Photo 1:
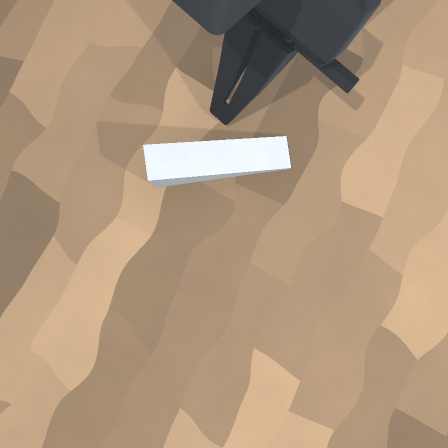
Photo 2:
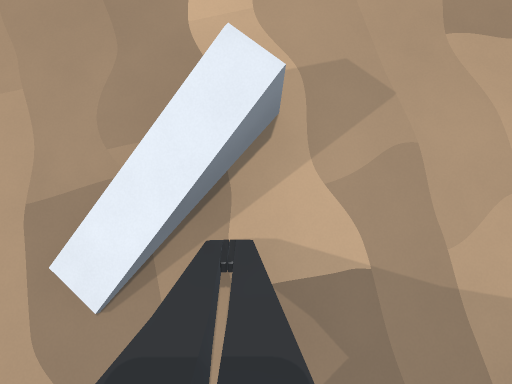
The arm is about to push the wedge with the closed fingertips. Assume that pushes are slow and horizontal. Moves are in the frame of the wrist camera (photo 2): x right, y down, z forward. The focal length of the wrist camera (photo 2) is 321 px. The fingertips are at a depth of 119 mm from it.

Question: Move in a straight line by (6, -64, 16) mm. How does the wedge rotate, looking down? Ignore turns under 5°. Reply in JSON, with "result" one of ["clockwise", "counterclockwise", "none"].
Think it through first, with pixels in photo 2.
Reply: The push goes from (229, 243) to (247, 84).
In photo 2, it goes mostly up.
The center of mass is at (192, 149). Projected to the push's height, it's at (195, 155).
The push's line passes right of the center of mass.
Pushing up, right of the center of mass, turns it counterclockwise.
Answer: {"result": "counterclockwise"}

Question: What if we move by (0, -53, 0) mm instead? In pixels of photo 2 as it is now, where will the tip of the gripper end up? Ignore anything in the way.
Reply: (229, 100)
